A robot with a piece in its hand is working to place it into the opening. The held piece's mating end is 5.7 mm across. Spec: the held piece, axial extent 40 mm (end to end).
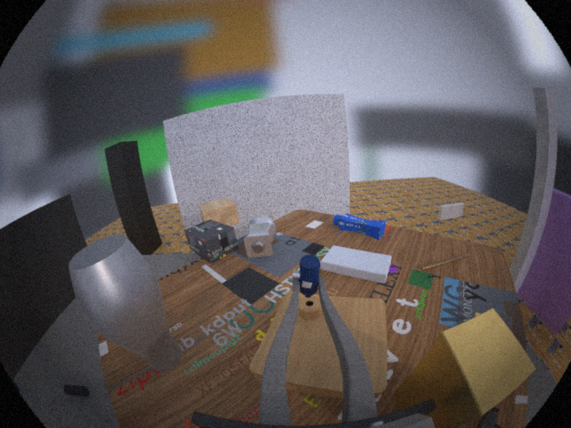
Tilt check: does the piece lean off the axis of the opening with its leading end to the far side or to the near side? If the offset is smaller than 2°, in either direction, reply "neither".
far side

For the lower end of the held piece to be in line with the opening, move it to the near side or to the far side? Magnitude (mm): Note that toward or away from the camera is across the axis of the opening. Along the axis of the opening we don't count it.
1.0 mm to the near side

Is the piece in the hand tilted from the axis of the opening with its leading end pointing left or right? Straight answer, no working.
left

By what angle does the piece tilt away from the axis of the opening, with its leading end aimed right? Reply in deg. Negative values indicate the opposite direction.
-4.0
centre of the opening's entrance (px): (309, 303)
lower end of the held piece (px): (308, 295)
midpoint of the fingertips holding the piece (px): (308, 279)
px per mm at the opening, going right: 1.2
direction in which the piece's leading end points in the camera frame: [0.04, 0.85, 0.52]
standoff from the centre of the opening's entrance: 9.0 mm
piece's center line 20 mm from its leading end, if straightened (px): (307, 276)
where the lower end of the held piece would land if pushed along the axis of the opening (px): (308, 302)
